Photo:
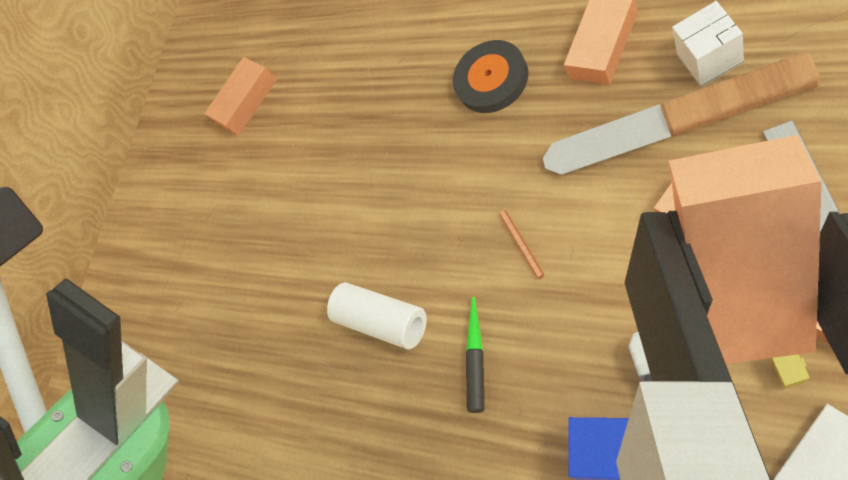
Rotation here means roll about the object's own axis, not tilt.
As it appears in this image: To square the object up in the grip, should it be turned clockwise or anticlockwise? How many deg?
clockwise, 18°
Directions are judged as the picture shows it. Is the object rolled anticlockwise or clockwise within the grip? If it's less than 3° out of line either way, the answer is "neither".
anticlockwise
